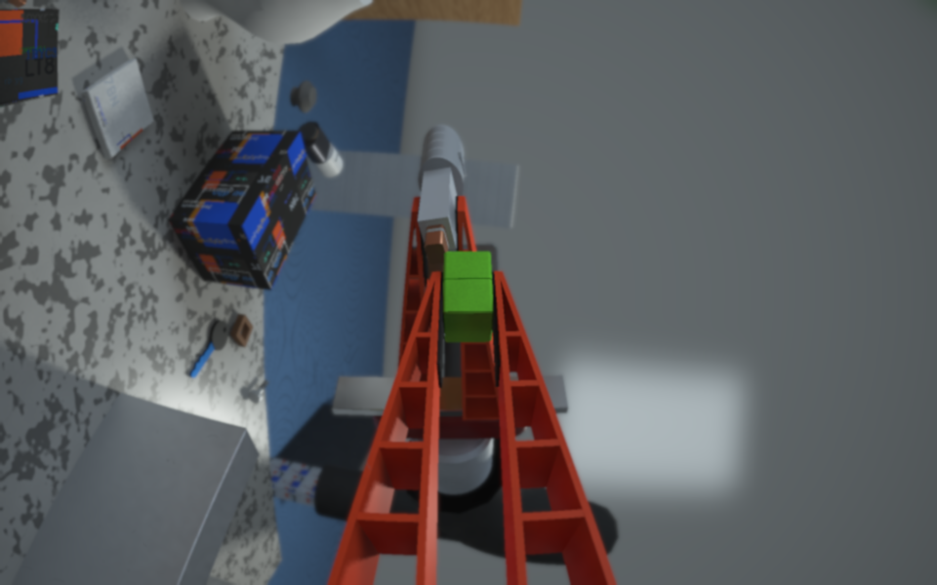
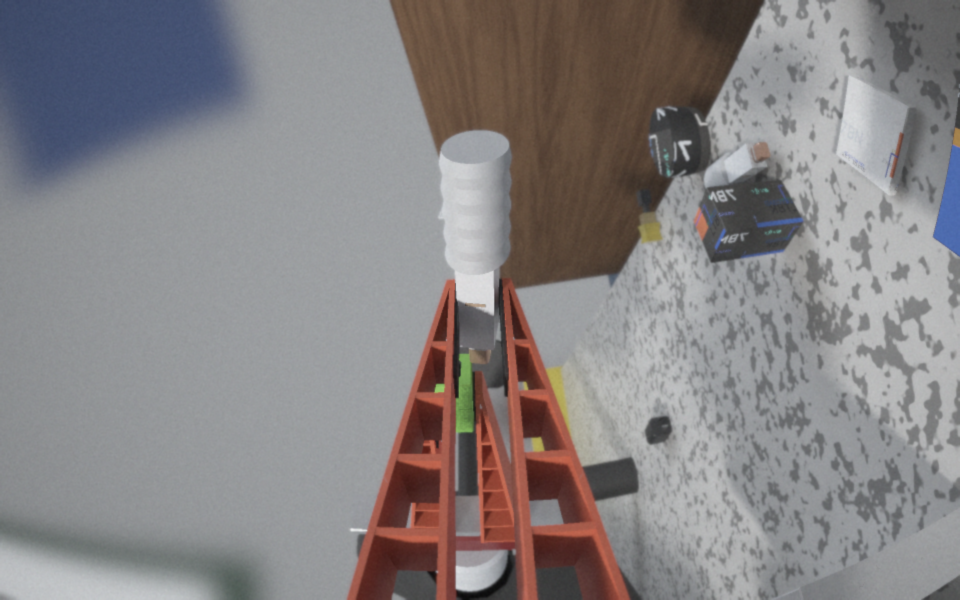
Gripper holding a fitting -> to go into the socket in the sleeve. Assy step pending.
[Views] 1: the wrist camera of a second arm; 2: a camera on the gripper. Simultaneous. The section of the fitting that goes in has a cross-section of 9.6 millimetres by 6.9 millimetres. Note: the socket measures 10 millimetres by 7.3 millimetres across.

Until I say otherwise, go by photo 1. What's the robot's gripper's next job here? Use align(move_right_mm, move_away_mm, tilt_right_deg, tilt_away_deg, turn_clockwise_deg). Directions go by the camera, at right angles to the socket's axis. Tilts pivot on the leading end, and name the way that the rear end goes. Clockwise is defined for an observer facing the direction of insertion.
align(10.9, -0.5, -1, -7, -9)

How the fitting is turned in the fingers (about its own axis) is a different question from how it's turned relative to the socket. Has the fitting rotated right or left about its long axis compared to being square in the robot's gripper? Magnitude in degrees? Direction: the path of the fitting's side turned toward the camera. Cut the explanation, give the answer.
Left, 9 degrees

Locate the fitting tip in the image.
[436, 254]

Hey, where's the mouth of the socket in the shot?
[467, 268]

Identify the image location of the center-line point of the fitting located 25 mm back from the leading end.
[439, 210]

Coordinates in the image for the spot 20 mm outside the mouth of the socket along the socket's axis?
[467, 225]

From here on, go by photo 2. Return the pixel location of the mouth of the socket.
[450, 368]

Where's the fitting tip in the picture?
[480, 354]

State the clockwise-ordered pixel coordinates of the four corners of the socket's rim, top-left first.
[441, 360], [460, 359], [460, 378], [439, 378]

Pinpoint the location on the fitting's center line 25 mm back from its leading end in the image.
[479, 298]

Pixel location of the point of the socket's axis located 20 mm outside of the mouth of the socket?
[447, 322]

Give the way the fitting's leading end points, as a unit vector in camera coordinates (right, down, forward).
[0.02, 0.78, 0.63]

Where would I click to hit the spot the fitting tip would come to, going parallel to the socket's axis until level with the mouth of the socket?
[481, 368]

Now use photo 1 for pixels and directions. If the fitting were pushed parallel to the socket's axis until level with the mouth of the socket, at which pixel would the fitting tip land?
[435, 268]

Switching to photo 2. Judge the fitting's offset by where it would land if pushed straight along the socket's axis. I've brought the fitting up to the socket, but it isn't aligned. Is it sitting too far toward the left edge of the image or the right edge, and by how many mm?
The right edge, 10.9 mm

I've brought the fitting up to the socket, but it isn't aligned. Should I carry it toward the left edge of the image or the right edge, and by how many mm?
The left edge, 10.9 mm
